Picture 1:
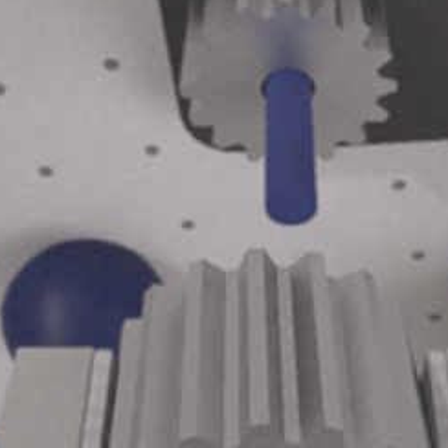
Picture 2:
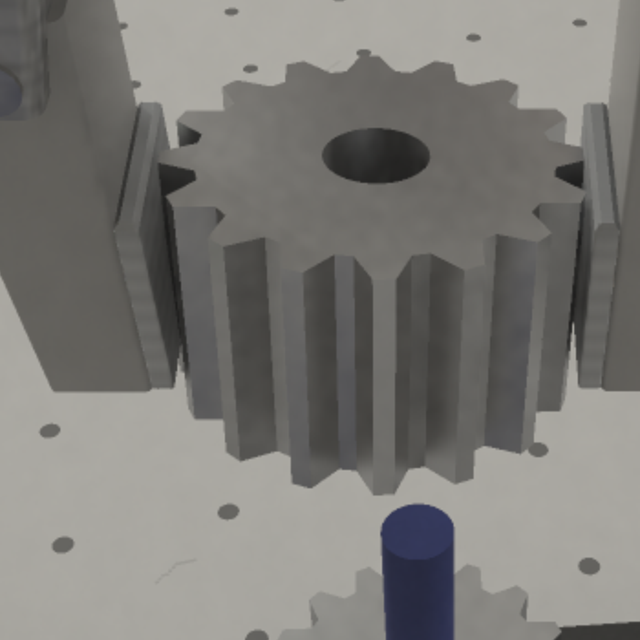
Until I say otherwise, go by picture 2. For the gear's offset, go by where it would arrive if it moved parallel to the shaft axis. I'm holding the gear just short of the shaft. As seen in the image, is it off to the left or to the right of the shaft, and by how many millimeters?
To the left, 3.5 mm
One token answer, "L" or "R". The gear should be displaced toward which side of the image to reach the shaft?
R
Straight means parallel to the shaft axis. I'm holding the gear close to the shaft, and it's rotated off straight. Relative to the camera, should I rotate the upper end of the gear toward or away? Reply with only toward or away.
toward
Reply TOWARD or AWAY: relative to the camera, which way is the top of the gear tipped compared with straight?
AWAY
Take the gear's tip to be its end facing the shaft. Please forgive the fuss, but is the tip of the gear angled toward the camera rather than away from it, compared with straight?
Yes
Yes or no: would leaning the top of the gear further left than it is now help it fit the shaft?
yes
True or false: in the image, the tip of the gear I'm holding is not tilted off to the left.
False
